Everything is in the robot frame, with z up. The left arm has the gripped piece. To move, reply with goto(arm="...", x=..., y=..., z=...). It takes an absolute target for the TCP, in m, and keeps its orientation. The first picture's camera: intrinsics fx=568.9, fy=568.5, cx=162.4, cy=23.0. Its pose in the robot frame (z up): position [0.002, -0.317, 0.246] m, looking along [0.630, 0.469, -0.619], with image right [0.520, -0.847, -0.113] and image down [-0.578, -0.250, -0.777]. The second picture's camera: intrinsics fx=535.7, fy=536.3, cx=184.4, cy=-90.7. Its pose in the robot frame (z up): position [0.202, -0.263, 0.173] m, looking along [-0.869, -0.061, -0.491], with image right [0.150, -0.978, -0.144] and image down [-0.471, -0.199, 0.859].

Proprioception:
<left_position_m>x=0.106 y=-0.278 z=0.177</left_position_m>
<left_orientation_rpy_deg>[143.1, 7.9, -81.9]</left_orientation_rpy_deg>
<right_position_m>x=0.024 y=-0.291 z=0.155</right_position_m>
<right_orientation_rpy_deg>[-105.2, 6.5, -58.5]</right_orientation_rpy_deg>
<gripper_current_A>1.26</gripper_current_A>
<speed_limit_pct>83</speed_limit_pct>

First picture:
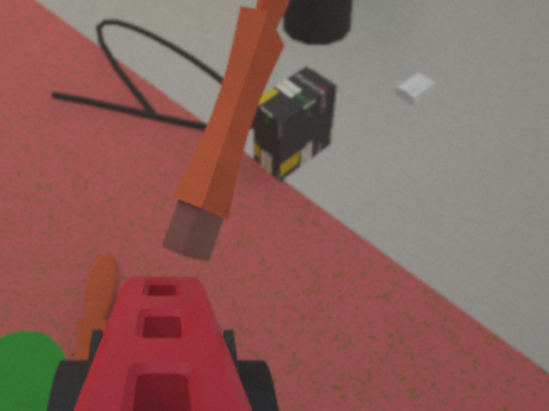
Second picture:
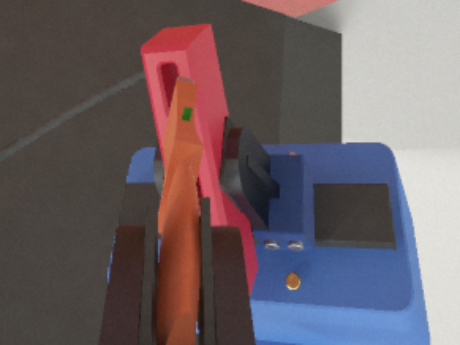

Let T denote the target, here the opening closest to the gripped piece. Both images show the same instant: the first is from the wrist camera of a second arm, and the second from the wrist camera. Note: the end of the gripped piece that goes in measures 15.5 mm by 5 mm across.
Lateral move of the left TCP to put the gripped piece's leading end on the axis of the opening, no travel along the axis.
goto(arm="left", x=0.104, y=-0.274, z=0.176)
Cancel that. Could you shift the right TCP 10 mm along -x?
goto(arm="right", x=0.014, y=-0.291, z=0.155)
